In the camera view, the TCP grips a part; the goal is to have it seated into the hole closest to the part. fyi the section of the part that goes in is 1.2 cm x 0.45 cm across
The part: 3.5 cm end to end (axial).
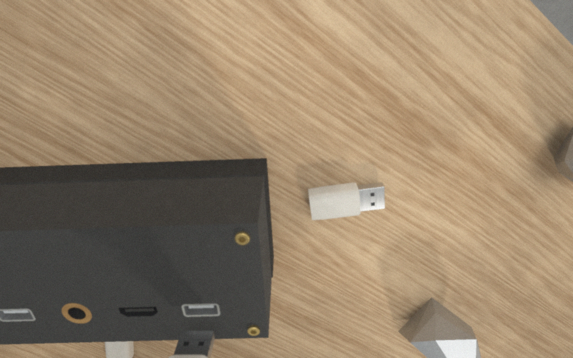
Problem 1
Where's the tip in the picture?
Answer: (198, 334)
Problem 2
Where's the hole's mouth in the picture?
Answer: (201, 310)
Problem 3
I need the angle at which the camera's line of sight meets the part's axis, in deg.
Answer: 51
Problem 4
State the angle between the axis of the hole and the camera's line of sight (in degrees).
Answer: 50
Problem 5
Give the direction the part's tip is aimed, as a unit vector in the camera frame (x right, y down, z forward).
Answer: [0.00, -0.43, 0.90]
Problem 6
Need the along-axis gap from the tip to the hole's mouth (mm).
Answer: 7
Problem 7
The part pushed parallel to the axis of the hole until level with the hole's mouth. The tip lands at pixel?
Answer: (202, 318)
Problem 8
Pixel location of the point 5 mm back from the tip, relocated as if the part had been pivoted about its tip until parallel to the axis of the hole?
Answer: (195, 346)
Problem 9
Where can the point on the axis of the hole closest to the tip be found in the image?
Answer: (196, 325)
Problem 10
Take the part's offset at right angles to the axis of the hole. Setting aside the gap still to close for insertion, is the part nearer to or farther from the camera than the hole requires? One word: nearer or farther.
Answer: farther
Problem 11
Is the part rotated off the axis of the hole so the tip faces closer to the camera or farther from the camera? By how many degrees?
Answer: 2° farther
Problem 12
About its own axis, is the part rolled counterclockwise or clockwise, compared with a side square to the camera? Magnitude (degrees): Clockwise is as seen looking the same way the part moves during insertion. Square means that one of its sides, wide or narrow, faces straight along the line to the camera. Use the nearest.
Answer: 17° counterclockwise
